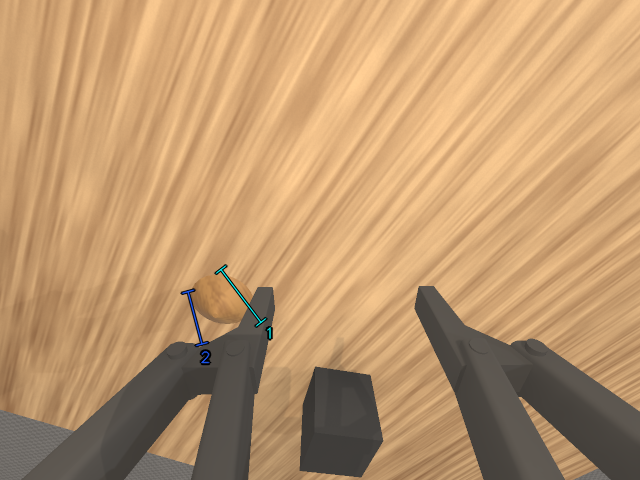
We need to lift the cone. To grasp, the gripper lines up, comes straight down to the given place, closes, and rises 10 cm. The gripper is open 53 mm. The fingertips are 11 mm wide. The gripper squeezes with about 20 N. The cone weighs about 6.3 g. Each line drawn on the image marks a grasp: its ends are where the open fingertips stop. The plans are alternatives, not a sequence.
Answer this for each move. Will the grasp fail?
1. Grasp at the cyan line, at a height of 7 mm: Yes.
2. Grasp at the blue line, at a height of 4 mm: Yes.
